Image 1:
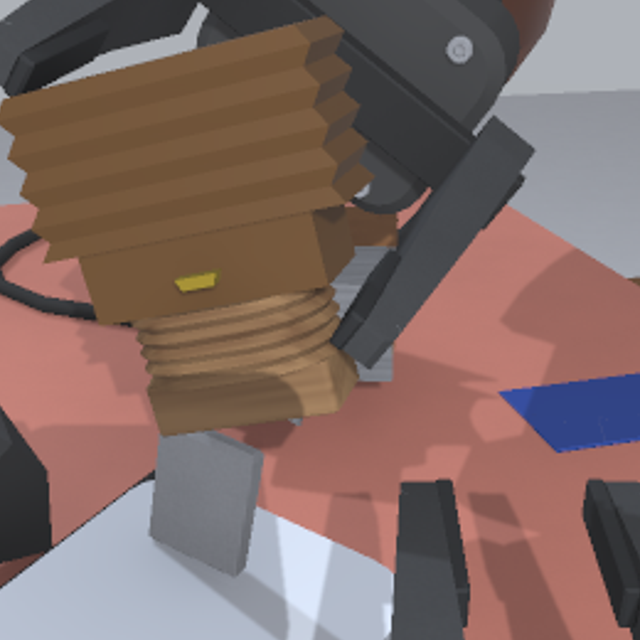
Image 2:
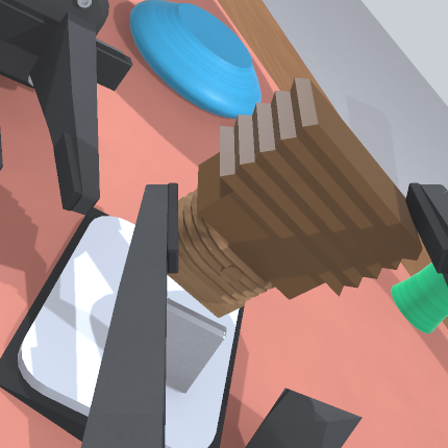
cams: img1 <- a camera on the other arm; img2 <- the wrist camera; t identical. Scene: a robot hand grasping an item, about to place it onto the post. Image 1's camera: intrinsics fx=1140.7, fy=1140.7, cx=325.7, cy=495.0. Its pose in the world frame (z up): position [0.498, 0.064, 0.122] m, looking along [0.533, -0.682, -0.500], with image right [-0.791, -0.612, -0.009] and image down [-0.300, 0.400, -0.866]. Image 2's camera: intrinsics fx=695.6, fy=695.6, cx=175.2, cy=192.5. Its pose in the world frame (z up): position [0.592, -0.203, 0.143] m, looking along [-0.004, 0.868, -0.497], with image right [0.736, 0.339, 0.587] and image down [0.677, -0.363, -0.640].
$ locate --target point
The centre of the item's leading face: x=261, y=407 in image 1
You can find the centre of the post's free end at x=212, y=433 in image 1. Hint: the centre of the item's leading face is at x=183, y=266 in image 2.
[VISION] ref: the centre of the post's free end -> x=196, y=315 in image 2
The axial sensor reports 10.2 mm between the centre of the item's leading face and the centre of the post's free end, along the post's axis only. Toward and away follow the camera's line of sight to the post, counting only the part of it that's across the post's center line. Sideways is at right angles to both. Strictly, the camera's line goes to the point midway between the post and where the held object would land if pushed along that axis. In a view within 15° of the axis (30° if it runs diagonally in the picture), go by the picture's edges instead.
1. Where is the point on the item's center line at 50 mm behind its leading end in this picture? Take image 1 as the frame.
x=169, y=75
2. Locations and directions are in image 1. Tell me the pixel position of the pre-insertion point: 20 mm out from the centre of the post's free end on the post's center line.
x=227, y=325
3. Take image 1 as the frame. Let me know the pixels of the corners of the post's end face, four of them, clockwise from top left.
x=165, y=418, x=174, y=411, x=261, y=449, x=252, y=456
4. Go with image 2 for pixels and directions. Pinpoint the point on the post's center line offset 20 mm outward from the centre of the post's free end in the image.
x=232, y=261
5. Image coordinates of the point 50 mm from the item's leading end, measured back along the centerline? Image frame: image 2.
x=358, y=171
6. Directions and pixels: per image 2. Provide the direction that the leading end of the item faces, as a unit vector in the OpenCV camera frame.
[-0.76, 0.47, 0.44]
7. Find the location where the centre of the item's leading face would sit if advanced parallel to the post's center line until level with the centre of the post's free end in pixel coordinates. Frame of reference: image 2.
x=167, y=293
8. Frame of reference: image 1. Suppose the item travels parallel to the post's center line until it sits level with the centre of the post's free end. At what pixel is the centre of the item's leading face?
x=252, y=461
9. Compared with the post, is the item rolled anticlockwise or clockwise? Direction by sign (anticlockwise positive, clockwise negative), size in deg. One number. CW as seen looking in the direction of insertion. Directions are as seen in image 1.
+13
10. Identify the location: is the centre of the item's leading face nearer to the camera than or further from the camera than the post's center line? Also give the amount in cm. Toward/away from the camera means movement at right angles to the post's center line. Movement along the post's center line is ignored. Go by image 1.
nearer, 0.63 cm
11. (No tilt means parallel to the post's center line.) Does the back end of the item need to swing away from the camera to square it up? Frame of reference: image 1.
No
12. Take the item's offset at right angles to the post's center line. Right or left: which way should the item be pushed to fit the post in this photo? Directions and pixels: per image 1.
It should be pushed to the left.
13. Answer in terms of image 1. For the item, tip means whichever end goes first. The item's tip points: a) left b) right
b
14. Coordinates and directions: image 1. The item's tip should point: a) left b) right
a
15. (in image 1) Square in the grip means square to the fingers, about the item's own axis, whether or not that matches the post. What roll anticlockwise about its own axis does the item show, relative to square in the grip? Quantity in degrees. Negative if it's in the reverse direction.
-4
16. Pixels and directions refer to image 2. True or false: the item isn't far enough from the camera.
False
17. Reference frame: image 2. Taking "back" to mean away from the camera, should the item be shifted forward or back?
forward
